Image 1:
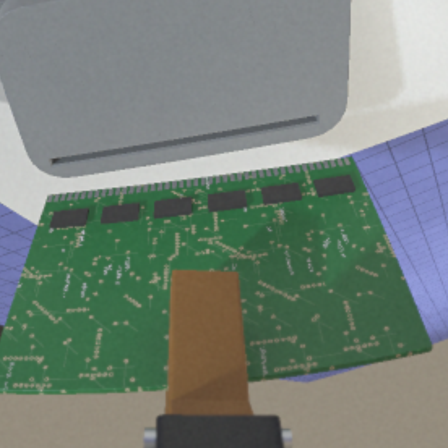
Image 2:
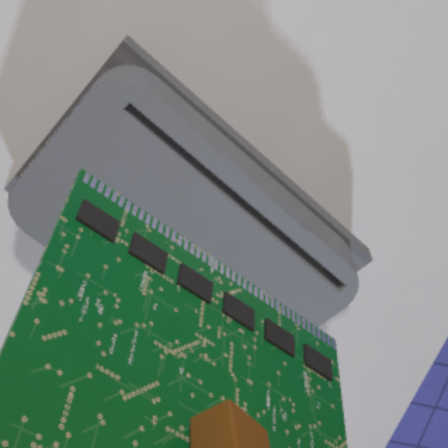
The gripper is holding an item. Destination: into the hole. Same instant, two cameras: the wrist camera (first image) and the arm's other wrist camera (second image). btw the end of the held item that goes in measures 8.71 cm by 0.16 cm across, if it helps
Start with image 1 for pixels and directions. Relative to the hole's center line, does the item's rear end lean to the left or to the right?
left

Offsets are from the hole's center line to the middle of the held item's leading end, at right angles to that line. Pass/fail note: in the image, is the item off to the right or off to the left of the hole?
Off to the right

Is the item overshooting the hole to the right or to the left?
right

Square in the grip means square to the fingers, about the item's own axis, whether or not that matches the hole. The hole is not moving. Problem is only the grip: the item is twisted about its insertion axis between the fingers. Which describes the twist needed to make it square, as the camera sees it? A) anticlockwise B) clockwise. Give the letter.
B

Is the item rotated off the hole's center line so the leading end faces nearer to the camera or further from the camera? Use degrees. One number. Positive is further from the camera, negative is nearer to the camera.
9

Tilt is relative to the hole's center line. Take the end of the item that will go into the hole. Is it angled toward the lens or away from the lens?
Away from the lens

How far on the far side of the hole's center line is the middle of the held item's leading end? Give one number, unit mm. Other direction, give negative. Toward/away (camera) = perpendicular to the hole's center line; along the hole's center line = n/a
-6.6

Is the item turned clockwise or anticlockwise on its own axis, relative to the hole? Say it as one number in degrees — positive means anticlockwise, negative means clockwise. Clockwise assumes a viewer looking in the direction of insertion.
1
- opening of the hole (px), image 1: (185, 141)
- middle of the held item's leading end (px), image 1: (198, 179)
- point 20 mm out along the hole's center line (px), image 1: (192, 183)
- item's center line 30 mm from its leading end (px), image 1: (199, 251)
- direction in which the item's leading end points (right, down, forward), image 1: [0.00, -0.44, 0.90]
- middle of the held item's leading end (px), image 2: (219, 263)
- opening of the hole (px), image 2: (241, 203)
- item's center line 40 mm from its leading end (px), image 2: (206, 397)
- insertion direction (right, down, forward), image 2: [0.09, -0.50, 0.86]
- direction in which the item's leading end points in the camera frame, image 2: [0.11, -0.64, 0.76]
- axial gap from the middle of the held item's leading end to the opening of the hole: 25.8 mm
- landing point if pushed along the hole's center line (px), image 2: (222, 214)
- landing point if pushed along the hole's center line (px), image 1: (187, 124)

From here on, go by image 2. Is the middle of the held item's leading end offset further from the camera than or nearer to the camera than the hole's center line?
further

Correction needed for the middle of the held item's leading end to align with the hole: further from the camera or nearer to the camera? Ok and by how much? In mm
nearer, 3.9 mm
